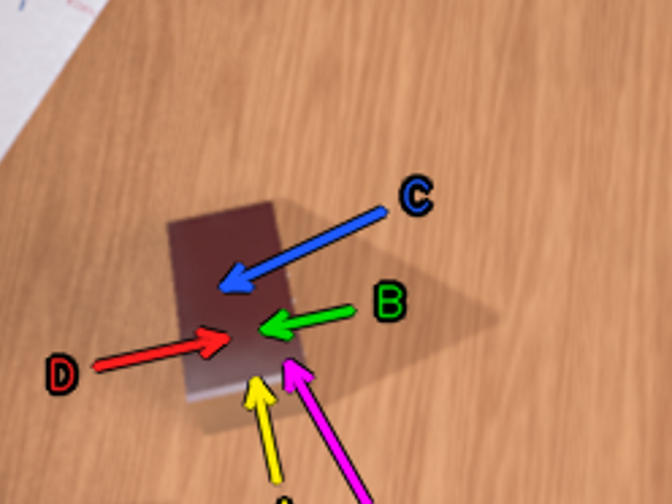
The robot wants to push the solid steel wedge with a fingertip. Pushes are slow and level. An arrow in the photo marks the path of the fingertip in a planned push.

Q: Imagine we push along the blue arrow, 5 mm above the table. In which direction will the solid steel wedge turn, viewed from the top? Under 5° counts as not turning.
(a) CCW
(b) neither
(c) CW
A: a
